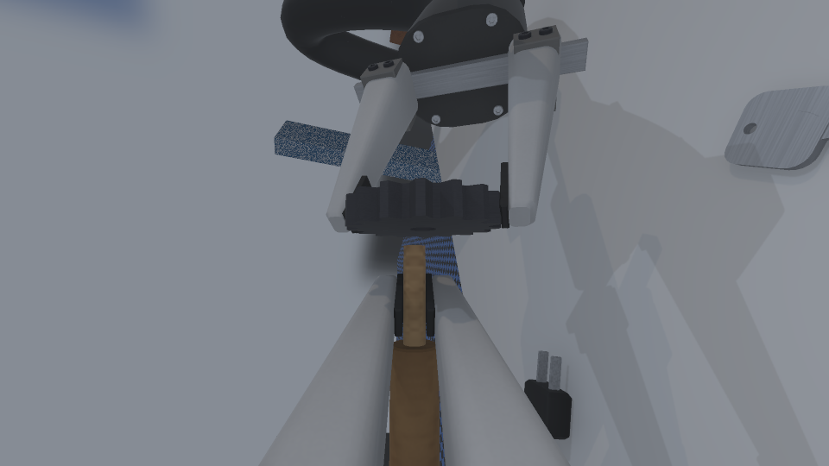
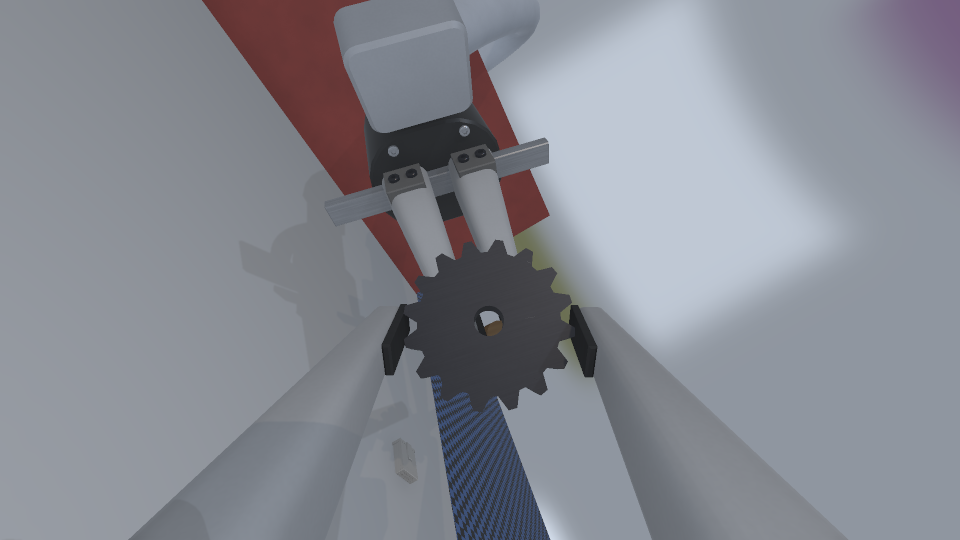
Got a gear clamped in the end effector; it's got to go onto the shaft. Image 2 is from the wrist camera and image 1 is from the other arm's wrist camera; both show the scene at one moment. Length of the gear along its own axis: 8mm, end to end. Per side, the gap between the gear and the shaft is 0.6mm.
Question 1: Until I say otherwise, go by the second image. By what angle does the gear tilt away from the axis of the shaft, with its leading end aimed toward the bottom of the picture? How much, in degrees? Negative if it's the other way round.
-2
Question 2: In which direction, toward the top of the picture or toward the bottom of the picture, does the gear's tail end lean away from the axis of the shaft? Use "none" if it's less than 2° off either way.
none
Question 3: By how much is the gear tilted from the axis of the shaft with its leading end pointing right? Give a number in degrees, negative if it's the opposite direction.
-1
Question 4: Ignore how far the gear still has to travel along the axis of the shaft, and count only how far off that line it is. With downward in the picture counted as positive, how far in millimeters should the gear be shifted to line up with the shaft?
+1.3 mm
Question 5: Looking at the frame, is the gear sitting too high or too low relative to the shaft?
Too high
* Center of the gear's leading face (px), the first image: [423, 229]
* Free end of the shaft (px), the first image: [414, 245]
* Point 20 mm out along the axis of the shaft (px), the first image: [414, 177]
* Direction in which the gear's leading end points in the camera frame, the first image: [0.01, 0.99, -0.13]
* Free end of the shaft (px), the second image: [498, 331]
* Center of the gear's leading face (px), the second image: [488, 324]
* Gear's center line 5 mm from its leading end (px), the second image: [488, 322]
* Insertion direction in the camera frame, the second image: [0.02, 0.29, 0.96]
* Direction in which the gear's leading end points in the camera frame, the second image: [0.01, 0.26, 0.97]
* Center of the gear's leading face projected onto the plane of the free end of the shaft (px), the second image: [488, 327]
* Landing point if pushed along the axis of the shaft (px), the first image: [423, 245]
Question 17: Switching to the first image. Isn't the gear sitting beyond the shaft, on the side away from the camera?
No
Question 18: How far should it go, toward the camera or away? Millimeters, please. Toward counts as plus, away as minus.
-2.1 mm
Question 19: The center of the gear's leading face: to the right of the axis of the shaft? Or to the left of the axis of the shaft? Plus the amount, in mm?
2.4 mm right
